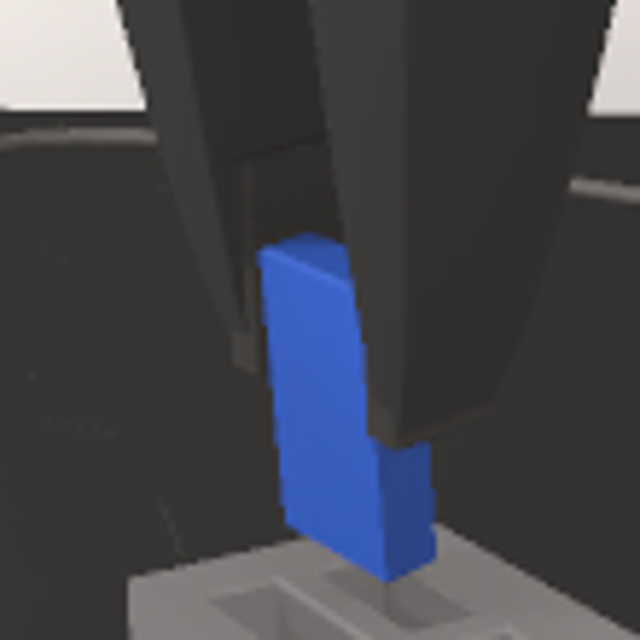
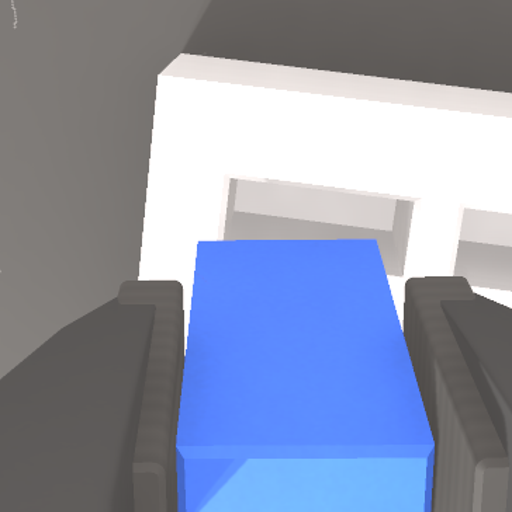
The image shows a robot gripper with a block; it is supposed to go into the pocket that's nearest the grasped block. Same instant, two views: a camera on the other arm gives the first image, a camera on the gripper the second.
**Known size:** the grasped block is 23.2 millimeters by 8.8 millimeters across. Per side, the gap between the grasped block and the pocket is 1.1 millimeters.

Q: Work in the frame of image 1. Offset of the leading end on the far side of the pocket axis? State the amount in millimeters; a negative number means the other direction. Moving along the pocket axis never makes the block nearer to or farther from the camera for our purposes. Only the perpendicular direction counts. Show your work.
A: Image 1: leading end at [359, 546], pocket at [396, 589]
Image 2: leading end at [286, 267], pocket at [316, 229]
Let g be the gap along the axis, d the offset away from image 1's camera, and s the offset to the right in image 1
s ≈ -5.0 mm
In image 1 it looks 6.1 mm out along the axis: 0.92 g + 0.39 d = 6.1
In image 2 it looks -4.0 mm across the axis (right is positive): -0.79 d + 0.62 s = -4.0
Solving: g = 6.1 mm, d = 1.1 mm
=> 1.1

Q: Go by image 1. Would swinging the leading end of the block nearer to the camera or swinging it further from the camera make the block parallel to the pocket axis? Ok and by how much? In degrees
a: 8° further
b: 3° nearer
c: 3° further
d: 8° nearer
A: d

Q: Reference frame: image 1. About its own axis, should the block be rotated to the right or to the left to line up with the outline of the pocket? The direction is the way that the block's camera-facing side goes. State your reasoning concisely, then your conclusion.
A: Across its leading end, its midline runs from [339, 555] to [380, 537]
Matched to the pocket, that would run from [337, 554] to [381, 538]
So it's rolled about 7° to the right
=> left

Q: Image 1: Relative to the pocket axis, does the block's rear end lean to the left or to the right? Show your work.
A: Leading end at [359, 546]
30 mm back along its center line: [344, 351]
If it were straight, that would be at [357, 340]
The difference has a component of 13.7 px to the left
At about 7.41 px/mm, that's 13.7 / 7.41 = 1.8 mm
Its rear end leans asin(1.8 / 30) = 3° that way, so its leading end points to the right
=> left
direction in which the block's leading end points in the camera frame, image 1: [0.06, 0.91, 0.41]
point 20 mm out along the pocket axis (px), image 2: [316, 281]
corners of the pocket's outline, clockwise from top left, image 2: [229, 179], [415, 203], [403, 279], [221, 255]
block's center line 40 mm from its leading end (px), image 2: [303, 467]
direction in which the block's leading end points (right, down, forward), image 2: [0.01, -0.31, 0.95]
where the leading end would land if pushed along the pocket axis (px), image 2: [287, 251]
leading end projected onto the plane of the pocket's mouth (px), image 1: [360, 587]
